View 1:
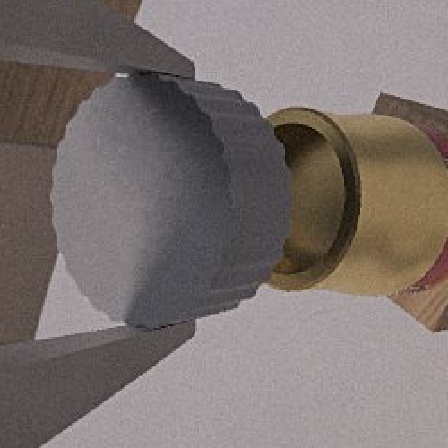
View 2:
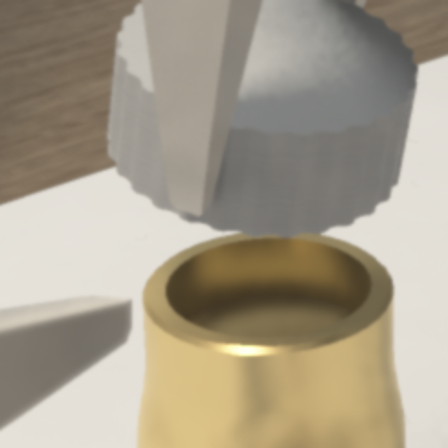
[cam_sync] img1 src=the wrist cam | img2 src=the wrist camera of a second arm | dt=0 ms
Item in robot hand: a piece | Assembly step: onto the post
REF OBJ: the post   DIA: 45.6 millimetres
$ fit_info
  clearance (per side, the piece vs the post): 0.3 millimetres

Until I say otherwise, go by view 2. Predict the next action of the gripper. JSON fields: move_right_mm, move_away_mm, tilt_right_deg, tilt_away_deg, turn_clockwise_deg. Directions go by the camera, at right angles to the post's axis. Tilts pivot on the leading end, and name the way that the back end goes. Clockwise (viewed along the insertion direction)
{"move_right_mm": 1.8, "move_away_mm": 1.0, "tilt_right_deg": -8, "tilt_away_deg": 9, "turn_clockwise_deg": 0}
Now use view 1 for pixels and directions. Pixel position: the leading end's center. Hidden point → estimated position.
(195, 198)
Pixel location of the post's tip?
(286, 198)
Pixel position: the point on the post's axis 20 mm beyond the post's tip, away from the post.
(224, 193)
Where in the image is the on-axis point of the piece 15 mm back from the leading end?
(148, 200)
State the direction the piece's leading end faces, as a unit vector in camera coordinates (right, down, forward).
[0.48, 0.00, 0.88]
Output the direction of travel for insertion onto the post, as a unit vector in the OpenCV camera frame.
[0.64, 0.08, 0.77]
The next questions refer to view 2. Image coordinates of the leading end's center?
(256, 150)
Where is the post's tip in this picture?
(269, 285)
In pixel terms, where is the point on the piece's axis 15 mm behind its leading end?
(266, 78)
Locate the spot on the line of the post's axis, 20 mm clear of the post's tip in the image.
(266, 186)
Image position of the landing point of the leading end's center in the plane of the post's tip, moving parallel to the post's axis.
(259, 288)
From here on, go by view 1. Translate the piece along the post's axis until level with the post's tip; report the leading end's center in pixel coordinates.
(282, 205)
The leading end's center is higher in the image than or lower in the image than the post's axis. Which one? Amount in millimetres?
1.7 mm lower
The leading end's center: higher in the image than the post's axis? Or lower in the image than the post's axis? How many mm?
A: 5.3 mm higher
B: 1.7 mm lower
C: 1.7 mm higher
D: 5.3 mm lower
B
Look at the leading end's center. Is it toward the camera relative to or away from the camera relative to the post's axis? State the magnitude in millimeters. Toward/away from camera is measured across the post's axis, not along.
1.1 mm away
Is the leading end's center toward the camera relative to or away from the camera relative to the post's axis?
Away
